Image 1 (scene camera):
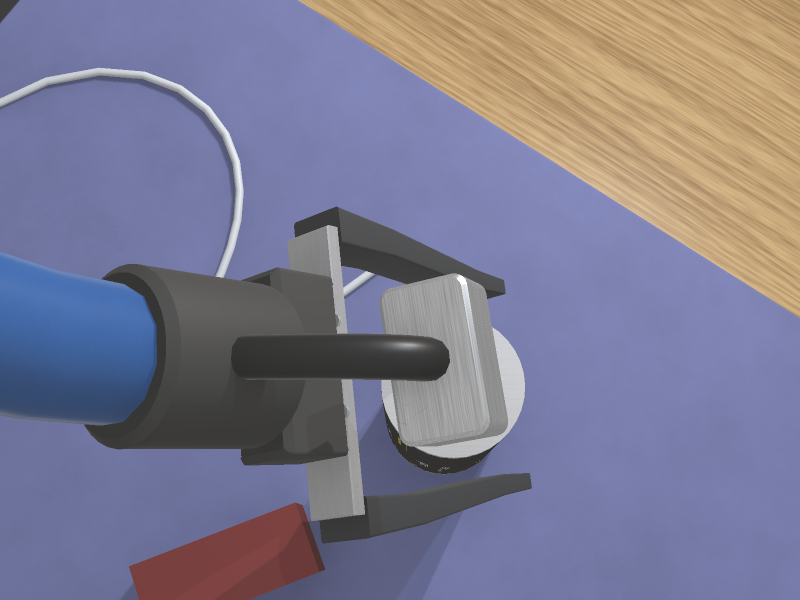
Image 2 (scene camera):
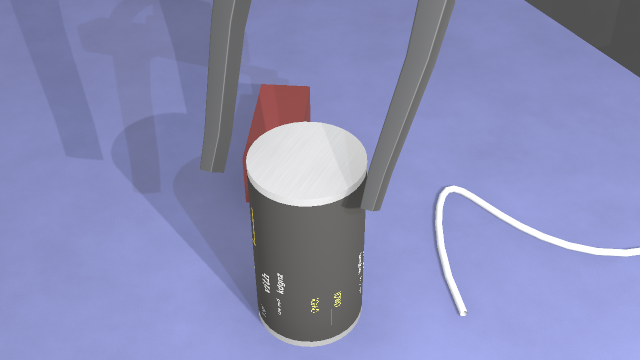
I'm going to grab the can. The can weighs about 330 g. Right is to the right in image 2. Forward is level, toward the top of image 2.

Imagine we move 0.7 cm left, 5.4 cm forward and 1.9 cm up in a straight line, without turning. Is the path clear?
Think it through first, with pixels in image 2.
Path of the gripper's tip: [289, 189] to [279, 100]
Height above the table: 11.7 cm to 13.7 cm
After 1.6 cm, a finger hits the can at [365, 169].
Answer: No
